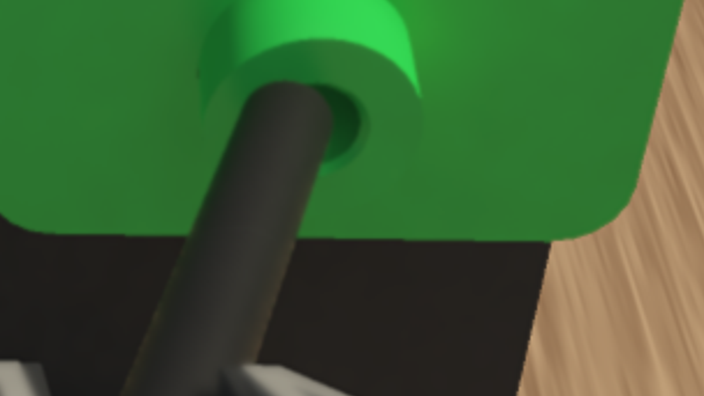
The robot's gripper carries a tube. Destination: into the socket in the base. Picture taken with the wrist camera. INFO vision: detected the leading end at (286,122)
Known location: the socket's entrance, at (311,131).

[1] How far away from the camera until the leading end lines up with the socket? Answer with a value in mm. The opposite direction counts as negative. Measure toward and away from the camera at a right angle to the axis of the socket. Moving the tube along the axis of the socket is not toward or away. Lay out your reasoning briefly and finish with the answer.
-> Leading end at (286,122), socket at (311,131)
Gap along the axis ≈ 2.5 mm
Pushed straight in, it lands at (284,107)
Its miss has a component of 26.8 px closer to the camera
Scale that way ≈ 8.31 px/mm
Offset = 26.8 / 8.31 = 3.2 mm
So: 3.2
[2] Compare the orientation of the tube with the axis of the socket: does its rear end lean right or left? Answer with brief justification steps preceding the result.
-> Leading end at (286,122)
30 mm back along its center line: (226,280)
If it were straight, that would be at (306,317)
The difference has a component of 75.2 px left
At about 11.77 px/mm, that's 75.2 / 11.77 = 6.4 mm
Its rear end leans asin(6.4 / 30) = 12° that way, so its leading end points right
So: left
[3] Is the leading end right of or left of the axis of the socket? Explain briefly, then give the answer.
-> Leading end at (286,122), socket at (311,131)
Gap along the axis ≈ 2.5 mm
Pushed straight in, it lands at (284,107)
Its miss has a component of 24.0 px left
Scale that way ≈ 10.34 px/mm
Offset = 24.0 / 10.34 = 2.3 mm
So: left
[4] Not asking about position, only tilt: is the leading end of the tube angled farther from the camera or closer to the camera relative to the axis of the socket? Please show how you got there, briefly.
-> Leading end at (286,122)
30 mm back along its center line: (226,280)
If it were straight, that would be at (306,317)
The difference has a component of 38.6 px closer to the camera
At about 8.87 px/mm, that's 38.6 / 8.87 = 4.4 mm
Its rear end leans asin(4.4 / 30) = 8° that way, so its leading end points farther from the camera
So: farther
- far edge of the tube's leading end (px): (289,162)
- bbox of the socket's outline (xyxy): [261, 90, 361, 170]
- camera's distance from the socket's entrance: 20.4 cm
